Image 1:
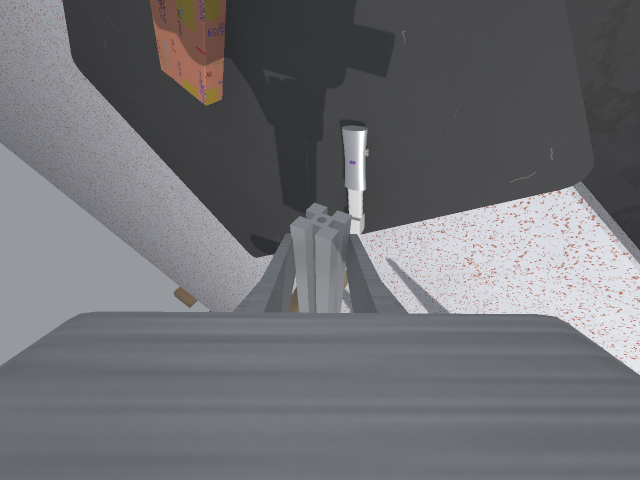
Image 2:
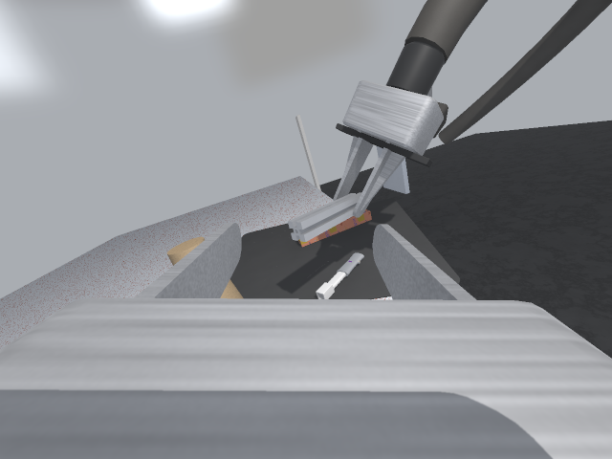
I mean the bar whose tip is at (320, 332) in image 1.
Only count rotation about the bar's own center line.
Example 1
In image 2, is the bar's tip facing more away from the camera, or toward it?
toward
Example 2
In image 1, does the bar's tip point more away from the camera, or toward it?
away
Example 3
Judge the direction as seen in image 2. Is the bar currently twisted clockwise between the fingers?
no
